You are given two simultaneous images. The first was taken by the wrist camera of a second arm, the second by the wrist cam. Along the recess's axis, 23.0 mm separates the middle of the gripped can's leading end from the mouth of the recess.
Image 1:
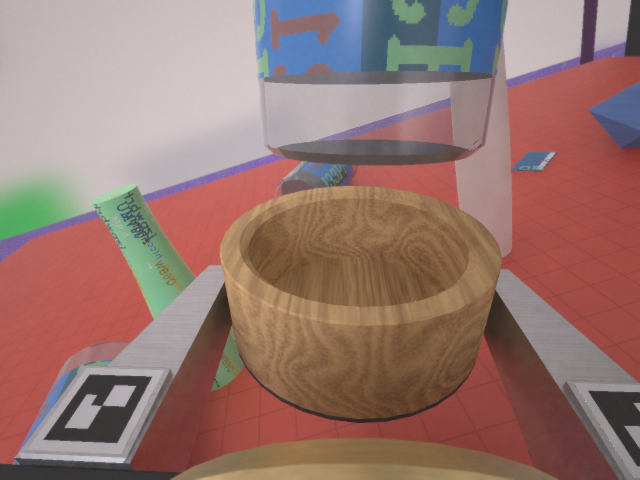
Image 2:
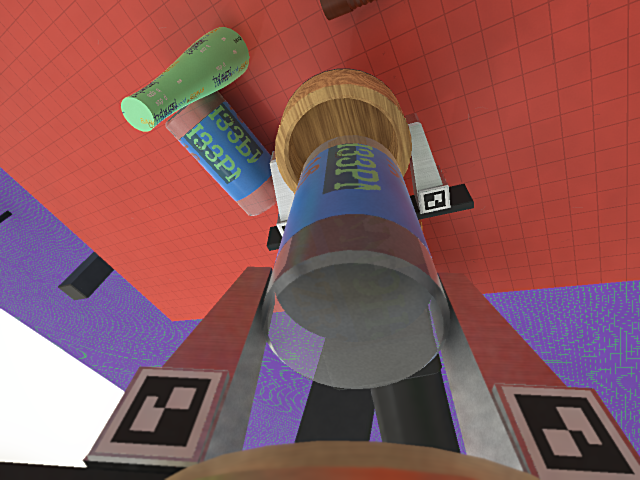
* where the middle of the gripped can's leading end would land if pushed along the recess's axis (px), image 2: (348, 161)
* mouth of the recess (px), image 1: (356, 232)
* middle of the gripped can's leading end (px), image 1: (369, 149)
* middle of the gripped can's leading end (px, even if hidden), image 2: (350, 183)
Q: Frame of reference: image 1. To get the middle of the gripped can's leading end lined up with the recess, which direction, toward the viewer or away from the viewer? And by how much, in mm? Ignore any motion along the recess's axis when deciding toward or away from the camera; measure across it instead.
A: 3.8 mm away
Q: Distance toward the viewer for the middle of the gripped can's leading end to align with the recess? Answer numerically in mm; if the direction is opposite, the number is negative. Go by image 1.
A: -3.8
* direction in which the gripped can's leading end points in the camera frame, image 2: [0.06, -0.53, 0.85]
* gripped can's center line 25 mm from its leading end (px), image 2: (350, 207)
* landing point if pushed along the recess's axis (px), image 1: (365, 239)
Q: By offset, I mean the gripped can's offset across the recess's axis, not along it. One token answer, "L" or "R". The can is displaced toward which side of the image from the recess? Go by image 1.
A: R
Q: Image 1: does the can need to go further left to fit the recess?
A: yes
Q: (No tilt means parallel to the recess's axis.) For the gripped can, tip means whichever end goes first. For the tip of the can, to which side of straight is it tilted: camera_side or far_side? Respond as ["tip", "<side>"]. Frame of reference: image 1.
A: ["tip", "camera_side"]
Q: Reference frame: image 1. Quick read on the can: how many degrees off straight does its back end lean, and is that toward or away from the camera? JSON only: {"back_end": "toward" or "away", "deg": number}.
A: {"back_end": "away", "deg": 8}
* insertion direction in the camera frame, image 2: [0.03, -0.63, 0.77]
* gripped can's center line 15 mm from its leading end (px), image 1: (372, 75)
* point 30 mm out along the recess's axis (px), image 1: (359, 113)
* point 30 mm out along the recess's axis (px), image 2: (344, 185)
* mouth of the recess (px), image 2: (342, 155)
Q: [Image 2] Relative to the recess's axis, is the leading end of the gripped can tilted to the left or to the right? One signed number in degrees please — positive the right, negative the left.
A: +1
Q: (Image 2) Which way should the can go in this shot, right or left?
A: It should go left.
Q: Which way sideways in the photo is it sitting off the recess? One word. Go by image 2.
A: right
